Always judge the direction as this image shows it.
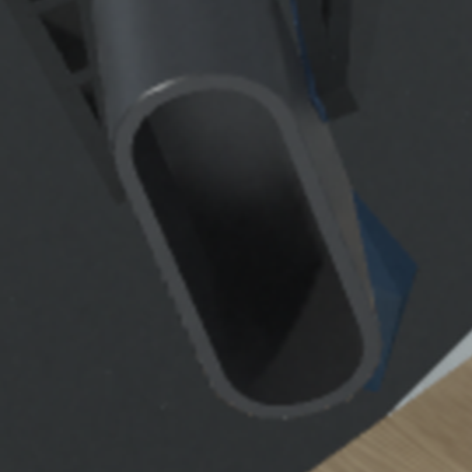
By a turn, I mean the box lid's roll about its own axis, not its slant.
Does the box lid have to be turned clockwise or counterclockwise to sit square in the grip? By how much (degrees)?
counterclockwise, 5°
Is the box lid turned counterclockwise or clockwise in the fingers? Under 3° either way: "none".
clockwise
